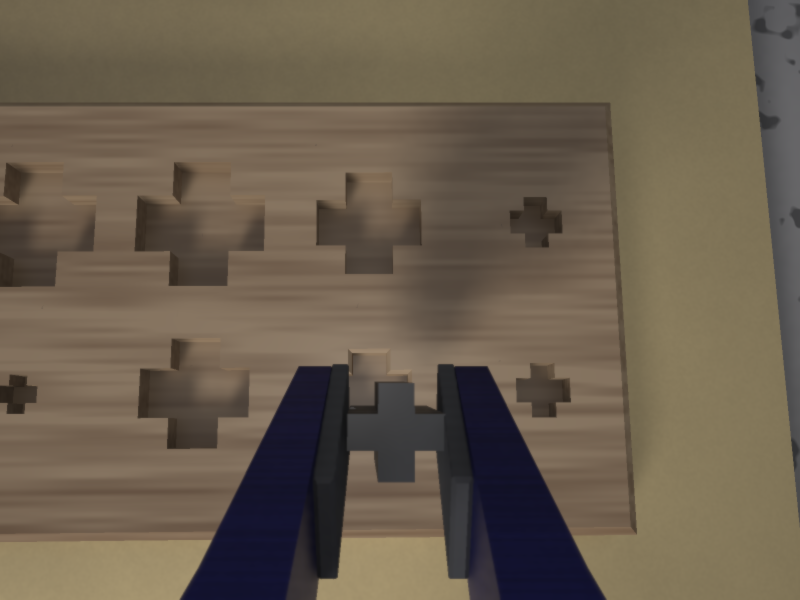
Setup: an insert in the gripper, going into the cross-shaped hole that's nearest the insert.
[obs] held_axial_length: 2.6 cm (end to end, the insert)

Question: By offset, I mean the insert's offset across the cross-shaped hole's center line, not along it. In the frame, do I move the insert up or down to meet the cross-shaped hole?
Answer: up

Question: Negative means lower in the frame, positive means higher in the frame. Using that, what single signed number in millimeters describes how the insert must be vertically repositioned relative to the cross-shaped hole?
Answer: +4.8 mm

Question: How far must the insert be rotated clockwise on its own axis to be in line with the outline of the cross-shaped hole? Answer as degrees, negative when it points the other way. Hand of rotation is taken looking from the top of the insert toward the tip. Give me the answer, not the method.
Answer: -1

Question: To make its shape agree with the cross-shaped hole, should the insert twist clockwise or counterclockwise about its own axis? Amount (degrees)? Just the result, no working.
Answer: counterclockwise, 1°

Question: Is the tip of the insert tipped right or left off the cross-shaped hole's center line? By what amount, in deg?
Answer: left, 1°

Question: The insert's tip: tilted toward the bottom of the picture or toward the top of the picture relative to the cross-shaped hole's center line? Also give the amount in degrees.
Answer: up, 4°

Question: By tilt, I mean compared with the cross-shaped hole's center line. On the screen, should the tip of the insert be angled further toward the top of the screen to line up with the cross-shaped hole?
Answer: No
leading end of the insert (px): (388, 419)
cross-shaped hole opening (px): (369, 391)
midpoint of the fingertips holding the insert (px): (393, 405)
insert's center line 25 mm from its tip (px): (396, 431)
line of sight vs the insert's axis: 4°
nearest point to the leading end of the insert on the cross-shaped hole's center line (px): (368, 387)
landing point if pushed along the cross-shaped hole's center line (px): (387, 420)
